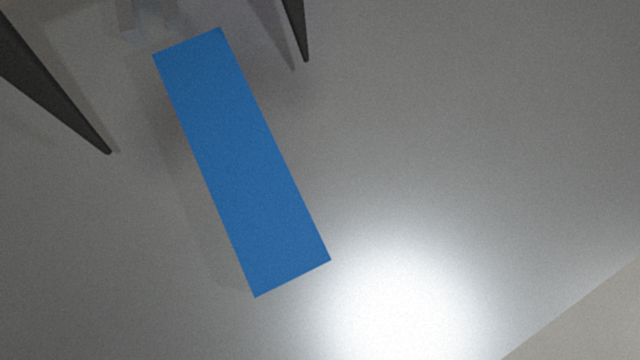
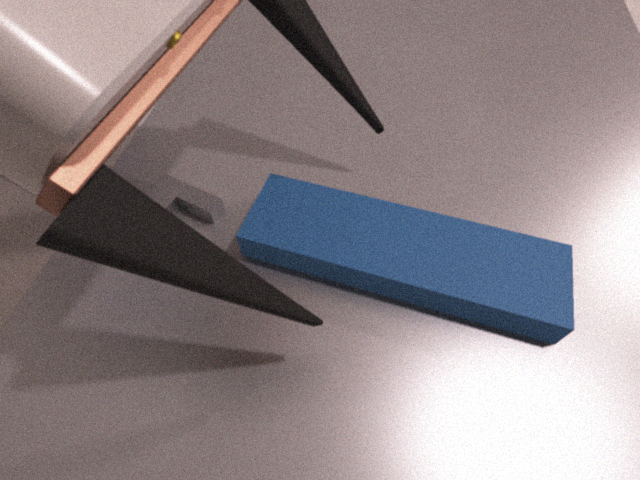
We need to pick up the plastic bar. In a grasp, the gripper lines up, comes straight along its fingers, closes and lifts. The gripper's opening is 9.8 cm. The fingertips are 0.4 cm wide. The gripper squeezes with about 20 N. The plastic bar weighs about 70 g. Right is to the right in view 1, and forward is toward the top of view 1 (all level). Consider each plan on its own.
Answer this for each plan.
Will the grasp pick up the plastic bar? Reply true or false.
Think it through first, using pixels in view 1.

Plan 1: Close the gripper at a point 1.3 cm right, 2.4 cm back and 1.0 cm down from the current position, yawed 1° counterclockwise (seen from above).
Open fingertips: (147, 209) and (330, 115)
Their height above the table: 1.7 cm
Way in: clear.
Between the pads: nothing. They close 0.1 cm short of it.
Answer: false

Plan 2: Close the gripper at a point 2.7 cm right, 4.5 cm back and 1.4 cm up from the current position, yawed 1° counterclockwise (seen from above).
Open fingertips: (148, 255) and (366, 140)
Their height above the table: 4.1 cm
Way in: clear.
Between the pads: nothing. They close 3.5 cm to the side of it.
Answer: false

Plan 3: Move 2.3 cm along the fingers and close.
Open fingertips: (142, 190) and (320, 104)
Their height above the table: 1.1 cm
Way in: clear.
The fingers overlap it by 0.7 cm from their tips.
Width at the pads: 3.8 cm
Once gripped, the pads press on it head-on.
Weight: about 70 g
Center of mass: (239, 155)
The pads can hold that.
Answer: true
